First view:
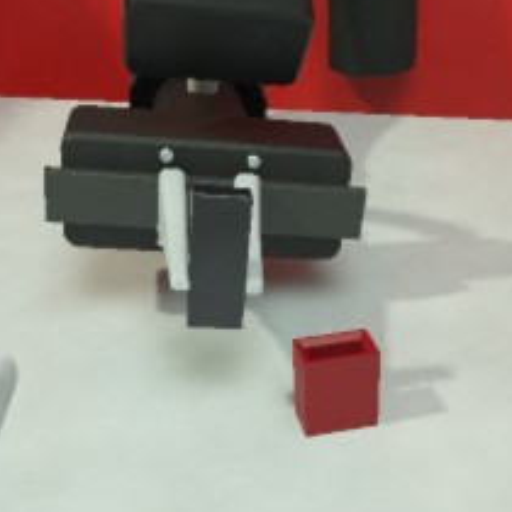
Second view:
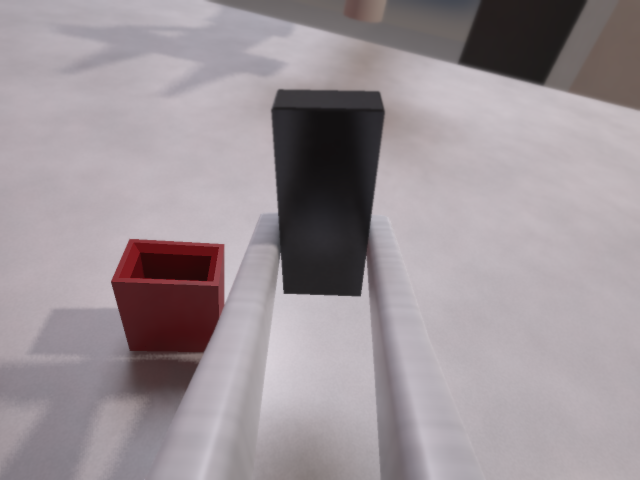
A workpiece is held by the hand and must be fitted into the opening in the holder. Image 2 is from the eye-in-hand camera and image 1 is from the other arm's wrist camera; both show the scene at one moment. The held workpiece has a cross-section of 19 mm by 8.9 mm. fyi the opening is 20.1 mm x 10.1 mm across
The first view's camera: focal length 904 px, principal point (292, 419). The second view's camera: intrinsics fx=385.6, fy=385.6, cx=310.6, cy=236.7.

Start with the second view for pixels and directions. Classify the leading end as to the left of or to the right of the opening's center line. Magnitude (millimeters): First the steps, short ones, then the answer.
Leading end at (322, 282), opening at (172, 261)
Gap along the axis ≈ 8.2 mm
Pushed straight in, it lands at (317, 303)
Its miss has a component of 147.1 px right
Scale that way ≈ 3.71 px/mm
Offset = 147.1 / 3.71 = 39.6 mm
Answer: right, 39.6 mm
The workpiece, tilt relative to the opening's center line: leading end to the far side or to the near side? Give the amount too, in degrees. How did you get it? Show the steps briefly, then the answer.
If it were straight, the workpiece would be seen about 44° from end-on
It's seen about 43° from end-on
Its back end leans 44 - 43 = 1° to the near side, so its leading end points to the far side
Answer: far side, 1°
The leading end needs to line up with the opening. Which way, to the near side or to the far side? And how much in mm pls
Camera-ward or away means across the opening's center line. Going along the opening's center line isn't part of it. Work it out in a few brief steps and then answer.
The second view: leading end at (322, 282), opening at (172, 261)
The first view: leading end at (213, 322), opening at (335, 345)
Let g be the gap along the axis, d the offset away from the second view's camera, and s the offset to the right in the second view
s ≈ 39.7 mm
In the second view it looks -10.2 mm out along the axis: 0.73 g + 0.67 d - 0.16 s = -10.2
In the first view it looks 8.0 mm out along the axis: 0.85 g - 0.5 d - 0.15 s = 8.0
Solving: g = 7.9 mm, d = -14.4 mm
Answer: far side, 14.4 mm
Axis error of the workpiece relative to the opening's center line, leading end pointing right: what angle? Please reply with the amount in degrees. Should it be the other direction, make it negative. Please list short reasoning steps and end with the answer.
Leading end at (322, 282)
30 mm back along its center line: (325, 182)
If it were straight, that would be at (345, 182)
The difference has a component of 20.1 px left
At about 4.77 px/mm, that's 20.1 / 4.77 = 4.2 mm
Its back end leans asin(4.2 / 30) = 8° that way, so its leading end points right
Answer: +8
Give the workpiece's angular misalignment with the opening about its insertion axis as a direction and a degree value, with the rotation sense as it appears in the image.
clockwise 7 deg
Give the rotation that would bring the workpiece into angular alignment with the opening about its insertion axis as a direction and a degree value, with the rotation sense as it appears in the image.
anticlockwise 7 deg
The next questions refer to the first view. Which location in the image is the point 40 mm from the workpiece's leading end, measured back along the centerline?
(221, 212)
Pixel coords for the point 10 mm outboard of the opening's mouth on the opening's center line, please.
(335, 320)
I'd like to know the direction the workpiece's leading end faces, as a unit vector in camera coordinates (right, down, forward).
[-0.11, 0.83, 0.55]
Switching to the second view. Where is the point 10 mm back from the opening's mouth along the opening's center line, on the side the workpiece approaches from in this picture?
(168, 233)
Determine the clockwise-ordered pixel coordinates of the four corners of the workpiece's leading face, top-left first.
(286, 268), (359, 271), (360, 297), (283, 294)
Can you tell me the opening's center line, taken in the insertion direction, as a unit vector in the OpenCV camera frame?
[-0.14, 0.76, 0.63]
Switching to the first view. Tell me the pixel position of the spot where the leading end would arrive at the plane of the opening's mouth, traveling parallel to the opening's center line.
(215, 343)
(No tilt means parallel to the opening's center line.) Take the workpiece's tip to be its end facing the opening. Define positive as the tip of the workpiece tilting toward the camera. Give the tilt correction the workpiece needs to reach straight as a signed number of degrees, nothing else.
-2
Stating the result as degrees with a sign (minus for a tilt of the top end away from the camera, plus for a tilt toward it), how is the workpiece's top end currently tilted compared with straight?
-2°
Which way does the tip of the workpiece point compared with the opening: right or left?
Left
